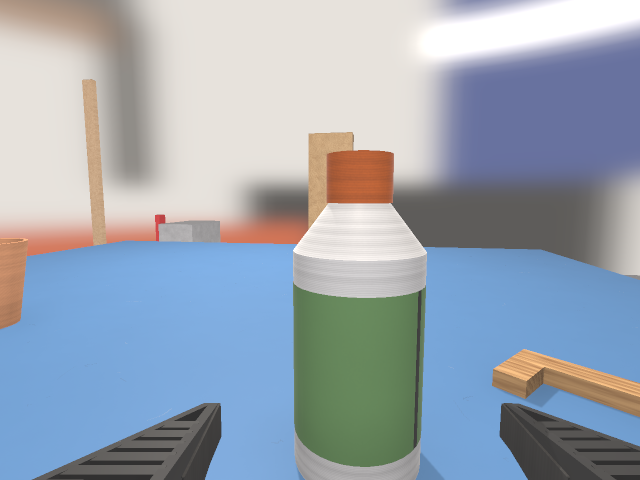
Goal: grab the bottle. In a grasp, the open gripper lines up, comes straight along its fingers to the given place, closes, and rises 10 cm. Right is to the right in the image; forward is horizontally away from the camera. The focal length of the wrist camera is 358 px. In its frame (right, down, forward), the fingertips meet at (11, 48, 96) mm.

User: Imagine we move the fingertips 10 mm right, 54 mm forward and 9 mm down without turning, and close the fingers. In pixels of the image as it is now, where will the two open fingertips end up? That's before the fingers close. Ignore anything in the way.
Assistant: (281, 360) and (459, 360)

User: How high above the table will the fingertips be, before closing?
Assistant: 47 mm

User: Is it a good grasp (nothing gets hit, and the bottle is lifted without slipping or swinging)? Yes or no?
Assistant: Yes

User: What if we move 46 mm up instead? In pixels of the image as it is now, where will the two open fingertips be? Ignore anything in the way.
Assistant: (215, 251) and (510, 252)

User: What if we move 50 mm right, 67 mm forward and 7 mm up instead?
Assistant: (372, 314) and (538, 314)

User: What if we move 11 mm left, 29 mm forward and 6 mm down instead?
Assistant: (212, 385) and (425, 385)

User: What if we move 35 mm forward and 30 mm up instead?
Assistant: (245, 281) and (456, 281)

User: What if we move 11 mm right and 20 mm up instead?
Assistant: (260, 349) and (545, 349)

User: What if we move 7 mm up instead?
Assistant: (220, 393) and (501, 393)
